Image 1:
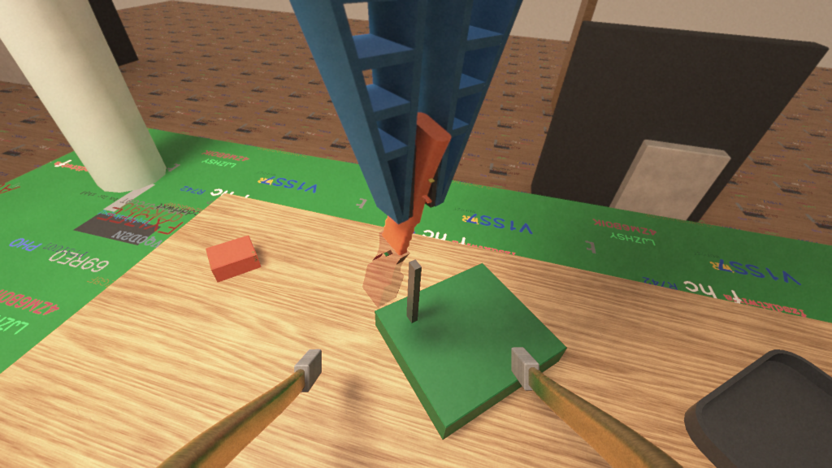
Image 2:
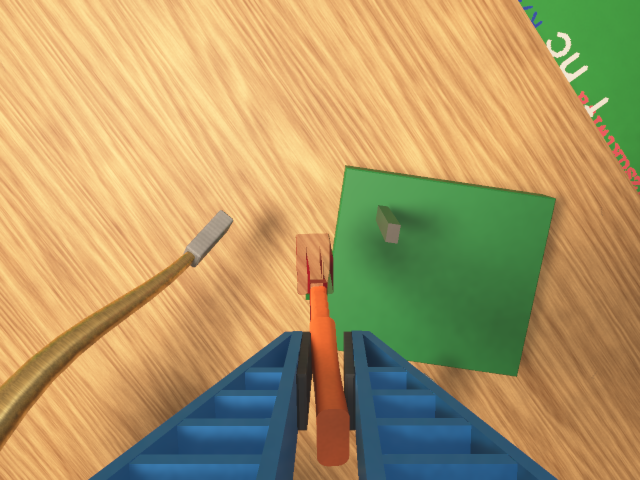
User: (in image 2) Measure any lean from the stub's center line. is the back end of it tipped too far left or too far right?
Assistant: right

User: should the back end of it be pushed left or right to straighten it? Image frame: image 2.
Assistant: left

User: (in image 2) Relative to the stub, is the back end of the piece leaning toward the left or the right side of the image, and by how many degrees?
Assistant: Toward the right side, 4.5 degrees

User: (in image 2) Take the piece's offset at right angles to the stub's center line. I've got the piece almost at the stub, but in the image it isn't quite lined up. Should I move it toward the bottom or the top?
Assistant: top

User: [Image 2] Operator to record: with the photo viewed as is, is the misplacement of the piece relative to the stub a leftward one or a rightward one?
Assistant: Leftward

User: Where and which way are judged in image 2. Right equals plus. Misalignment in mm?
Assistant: -24.4 mm

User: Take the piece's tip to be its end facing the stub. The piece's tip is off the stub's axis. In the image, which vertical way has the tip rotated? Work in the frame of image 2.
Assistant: Up

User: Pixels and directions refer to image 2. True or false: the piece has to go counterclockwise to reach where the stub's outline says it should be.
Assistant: False.

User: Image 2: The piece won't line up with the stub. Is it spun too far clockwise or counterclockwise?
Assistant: It's spun 9.1° too far counterclockwise.

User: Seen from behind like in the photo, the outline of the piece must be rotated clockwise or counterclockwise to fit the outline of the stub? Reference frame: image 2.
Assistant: clockwise
